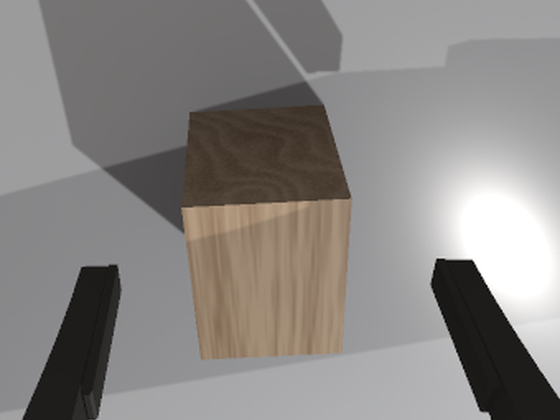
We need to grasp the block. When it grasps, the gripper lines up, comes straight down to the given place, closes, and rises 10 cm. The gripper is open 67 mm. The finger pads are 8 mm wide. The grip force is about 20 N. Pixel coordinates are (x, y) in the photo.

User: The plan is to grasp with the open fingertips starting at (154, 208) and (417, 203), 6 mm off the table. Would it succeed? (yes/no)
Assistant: yes
